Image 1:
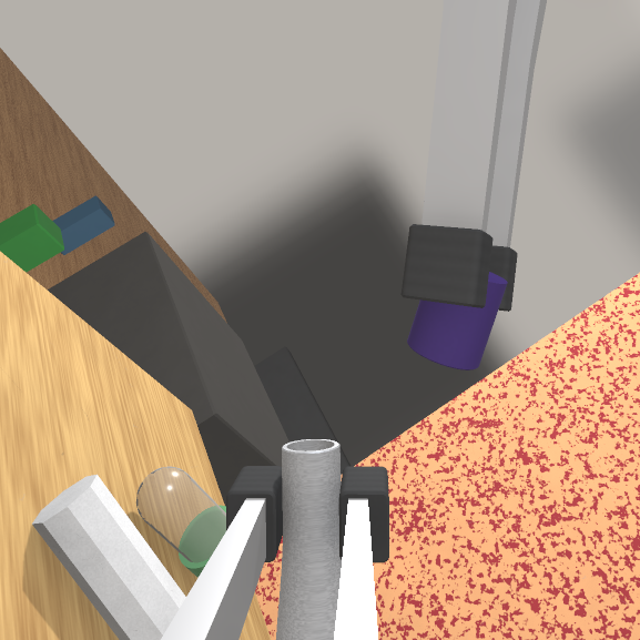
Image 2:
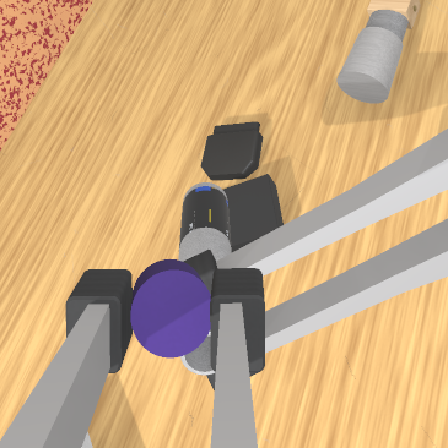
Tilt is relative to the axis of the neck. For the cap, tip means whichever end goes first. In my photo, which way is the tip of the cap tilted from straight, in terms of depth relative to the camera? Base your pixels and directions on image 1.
Away from the camera
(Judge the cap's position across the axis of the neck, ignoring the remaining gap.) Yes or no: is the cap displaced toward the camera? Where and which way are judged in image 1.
Yes
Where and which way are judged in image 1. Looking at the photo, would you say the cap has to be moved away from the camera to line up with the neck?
Yes
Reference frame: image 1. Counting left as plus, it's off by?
-30.0 mm
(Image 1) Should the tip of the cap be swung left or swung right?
It should be swung right.
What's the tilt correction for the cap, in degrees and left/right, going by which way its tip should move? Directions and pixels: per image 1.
19° right
